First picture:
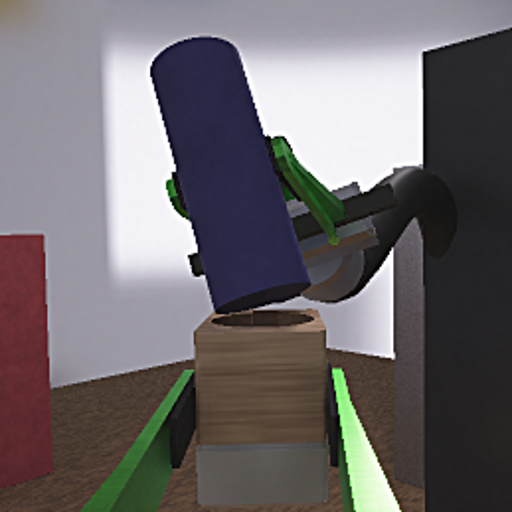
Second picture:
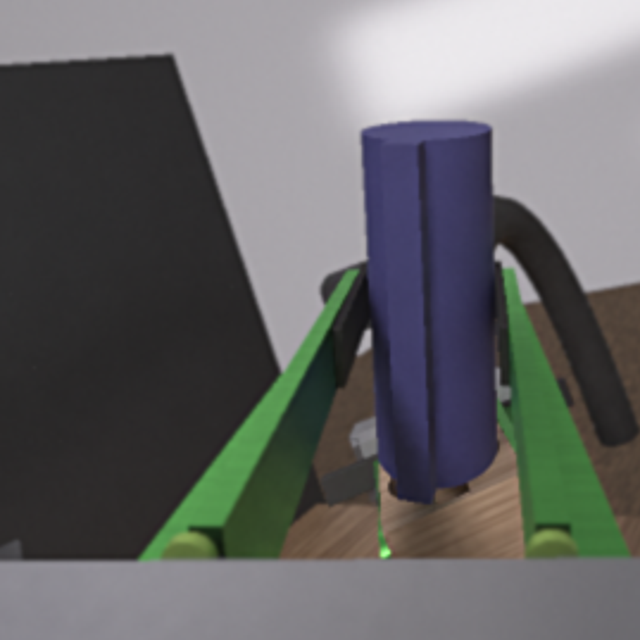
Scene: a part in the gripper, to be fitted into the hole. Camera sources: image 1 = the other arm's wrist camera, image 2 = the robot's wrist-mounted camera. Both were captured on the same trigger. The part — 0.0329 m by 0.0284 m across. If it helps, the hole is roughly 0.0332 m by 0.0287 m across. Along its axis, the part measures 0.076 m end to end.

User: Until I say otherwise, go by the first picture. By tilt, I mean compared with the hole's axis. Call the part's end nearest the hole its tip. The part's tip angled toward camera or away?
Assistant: toward
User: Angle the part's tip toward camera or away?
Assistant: away
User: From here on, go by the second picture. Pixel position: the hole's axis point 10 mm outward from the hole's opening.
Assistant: [430, 424]
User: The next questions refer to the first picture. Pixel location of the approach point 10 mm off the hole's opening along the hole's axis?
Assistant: [262, 283]
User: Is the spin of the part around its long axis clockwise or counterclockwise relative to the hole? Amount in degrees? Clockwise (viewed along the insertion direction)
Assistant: Clockwise, 24°
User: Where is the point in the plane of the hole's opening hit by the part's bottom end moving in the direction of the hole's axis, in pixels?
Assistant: [263, 317]
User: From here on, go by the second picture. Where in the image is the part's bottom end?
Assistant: [437, 447]
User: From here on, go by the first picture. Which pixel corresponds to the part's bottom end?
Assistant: [263, 298]
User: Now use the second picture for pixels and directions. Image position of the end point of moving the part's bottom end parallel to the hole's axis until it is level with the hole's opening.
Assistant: [445, 469]
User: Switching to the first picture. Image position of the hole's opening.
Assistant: [263, 319]
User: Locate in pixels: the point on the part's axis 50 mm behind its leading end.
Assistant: [217, 142]
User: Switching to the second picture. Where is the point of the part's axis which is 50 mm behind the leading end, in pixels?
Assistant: [430, 245]
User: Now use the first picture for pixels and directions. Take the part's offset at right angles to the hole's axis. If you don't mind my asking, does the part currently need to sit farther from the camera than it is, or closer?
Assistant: closer
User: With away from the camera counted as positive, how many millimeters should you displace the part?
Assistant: -3.2 mm
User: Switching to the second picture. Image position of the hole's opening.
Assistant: [444, 463]
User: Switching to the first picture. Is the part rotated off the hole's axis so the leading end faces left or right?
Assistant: Right
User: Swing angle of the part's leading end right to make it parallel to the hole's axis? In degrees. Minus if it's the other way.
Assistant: -15
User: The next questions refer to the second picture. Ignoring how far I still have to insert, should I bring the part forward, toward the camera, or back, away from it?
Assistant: I should bring it back.
